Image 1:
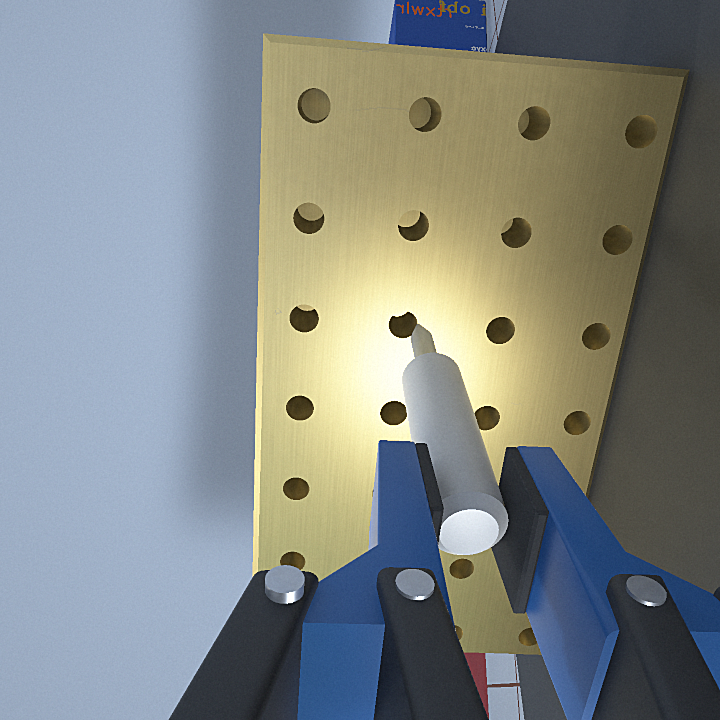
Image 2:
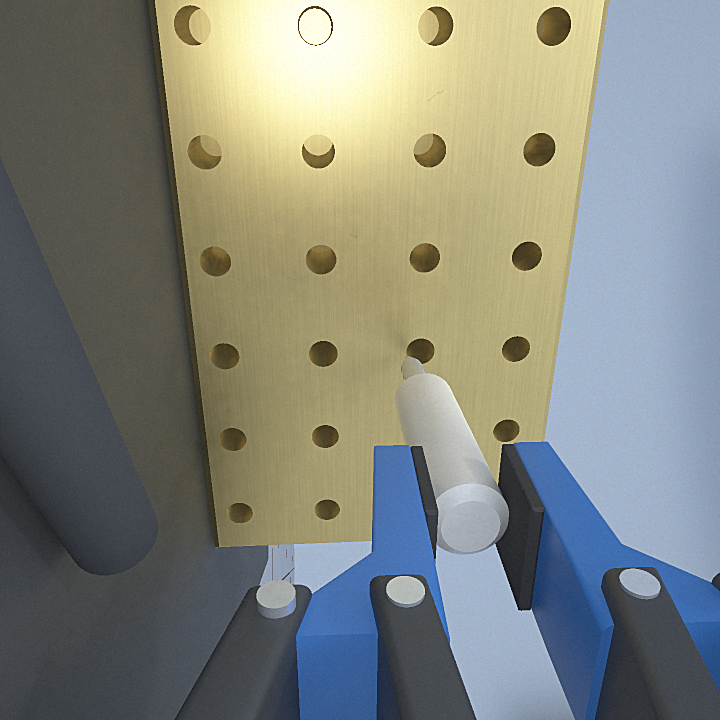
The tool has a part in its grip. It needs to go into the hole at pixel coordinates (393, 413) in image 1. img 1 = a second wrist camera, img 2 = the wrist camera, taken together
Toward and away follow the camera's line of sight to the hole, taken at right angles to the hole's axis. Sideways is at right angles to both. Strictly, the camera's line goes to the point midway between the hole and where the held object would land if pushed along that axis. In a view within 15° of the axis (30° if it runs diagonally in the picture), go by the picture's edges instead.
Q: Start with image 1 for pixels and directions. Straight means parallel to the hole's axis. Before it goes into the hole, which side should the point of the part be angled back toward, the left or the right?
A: It should be angled back toward the left.
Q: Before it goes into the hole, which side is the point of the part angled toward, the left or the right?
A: It's angled toward the right.
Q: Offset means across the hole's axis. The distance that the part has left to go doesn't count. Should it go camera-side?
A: No.
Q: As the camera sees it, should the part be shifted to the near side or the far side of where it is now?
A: the far side
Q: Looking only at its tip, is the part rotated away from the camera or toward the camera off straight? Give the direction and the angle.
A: Toward the camera, 6°
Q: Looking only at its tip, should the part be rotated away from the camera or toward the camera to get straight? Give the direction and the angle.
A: Away from the camera, 6°
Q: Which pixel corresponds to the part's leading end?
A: (418, 324)
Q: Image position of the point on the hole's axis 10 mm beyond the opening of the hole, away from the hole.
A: (396, 429)
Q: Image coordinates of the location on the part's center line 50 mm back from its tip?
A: (443, 428)
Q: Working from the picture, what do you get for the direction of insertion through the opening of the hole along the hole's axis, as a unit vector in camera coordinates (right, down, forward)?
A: [-0.03, -0.37, 0.93]
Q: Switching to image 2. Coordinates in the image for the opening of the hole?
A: (424, 258)
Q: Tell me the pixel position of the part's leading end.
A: (407, 356)
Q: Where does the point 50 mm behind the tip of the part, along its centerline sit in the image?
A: (438, 440)
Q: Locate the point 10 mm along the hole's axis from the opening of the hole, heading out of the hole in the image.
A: (430, 270)
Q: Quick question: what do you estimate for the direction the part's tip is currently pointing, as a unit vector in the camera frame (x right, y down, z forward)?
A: [-0.06, -0.34, 0.94]
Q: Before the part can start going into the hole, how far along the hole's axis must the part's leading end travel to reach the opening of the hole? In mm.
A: 2 mm
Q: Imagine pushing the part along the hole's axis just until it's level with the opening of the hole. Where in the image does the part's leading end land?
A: (406, 354)
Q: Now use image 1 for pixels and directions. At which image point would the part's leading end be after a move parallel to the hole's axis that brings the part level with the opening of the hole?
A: (417, 322)
